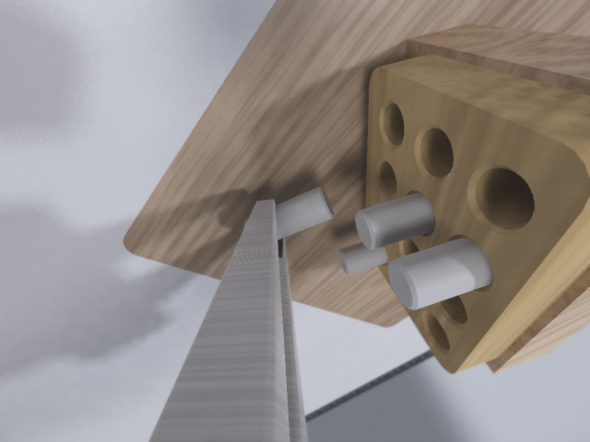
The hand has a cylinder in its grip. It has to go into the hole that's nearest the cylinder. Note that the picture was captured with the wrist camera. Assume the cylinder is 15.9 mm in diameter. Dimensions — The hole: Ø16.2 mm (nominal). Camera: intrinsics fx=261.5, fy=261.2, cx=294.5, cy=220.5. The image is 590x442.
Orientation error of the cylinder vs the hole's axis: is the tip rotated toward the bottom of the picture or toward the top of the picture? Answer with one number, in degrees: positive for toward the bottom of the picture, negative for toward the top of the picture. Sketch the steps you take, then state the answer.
Tip at (327, 201)
20 mm back along its center line: (289, 217)
If it were straight, that would be at (286, 214)
The difference has a component of 4.7 px toward the bottom of the picture
At about 2.13 px/mm, that's 4.7 / 2.13 = 2.2 mm
Its rear end leans asin(2.2 / 20) = 6° that way, so its tip points toward the top of the picture
=> -6

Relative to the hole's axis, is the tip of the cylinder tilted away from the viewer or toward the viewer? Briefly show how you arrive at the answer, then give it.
If it were straight, the cylinder would be seen about 78° from end-on
It's seen about 98° from end-on
Its rear end leans 98 - 78 = 20° away from the viewer, so its tip points toward the viewer
=> Toward

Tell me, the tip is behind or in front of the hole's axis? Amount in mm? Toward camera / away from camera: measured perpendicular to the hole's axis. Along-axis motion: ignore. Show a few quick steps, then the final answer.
Tip at (327, 201), hole at (385, 179)
Gap along the axis ≈ 28.6 mm
Pushed straight in, it lands at (385, 184)
Its miss has a component of 2.1 px away from the viewer
Scale that way ≈ 0.97 px/mm
Offset = 2.1 / 0.97 = 2.2 mm
=> Behind, 2.2 mm
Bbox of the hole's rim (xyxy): [377, 162, 395, 196]
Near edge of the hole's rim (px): (394, 176)
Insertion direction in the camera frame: [0.95, -0.29, 0.08]
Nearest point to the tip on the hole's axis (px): (327, 196)
